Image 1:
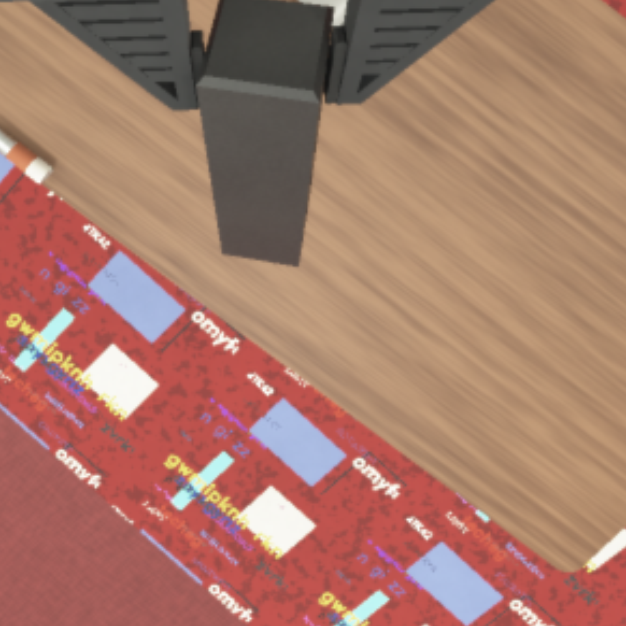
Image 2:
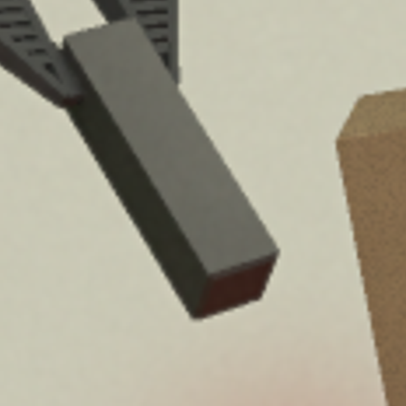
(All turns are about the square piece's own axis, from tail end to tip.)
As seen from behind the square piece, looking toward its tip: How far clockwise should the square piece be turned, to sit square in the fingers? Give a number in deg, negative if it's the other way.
-13
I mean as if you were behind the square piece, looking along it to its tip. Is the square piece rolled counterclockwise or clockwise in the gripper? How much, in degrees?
13° clockwise
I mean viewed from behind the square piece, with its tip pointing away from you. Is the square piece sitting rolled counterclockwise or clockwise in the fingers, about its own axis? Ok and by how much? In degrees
13° clockwise
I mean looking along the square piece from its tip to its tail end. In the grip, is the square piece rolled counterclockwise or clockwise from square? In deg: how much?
13° counterclockwise
